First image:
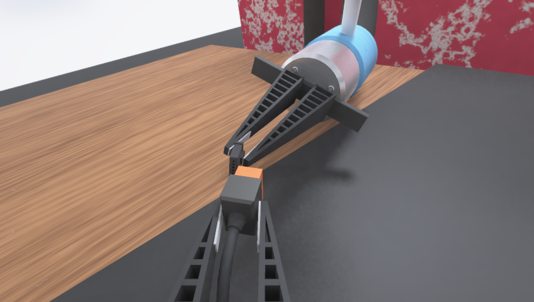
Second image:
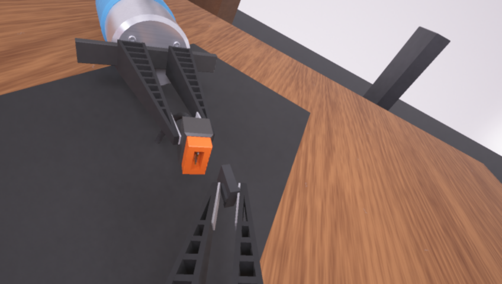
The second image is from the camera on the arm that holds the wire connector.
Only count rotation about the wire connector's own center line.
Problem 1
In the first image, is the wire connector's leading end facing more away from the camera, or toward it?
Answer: Toward
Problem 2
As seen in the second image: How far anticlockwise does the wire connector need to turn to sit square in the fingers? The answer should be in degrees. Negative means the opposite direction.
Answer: 16
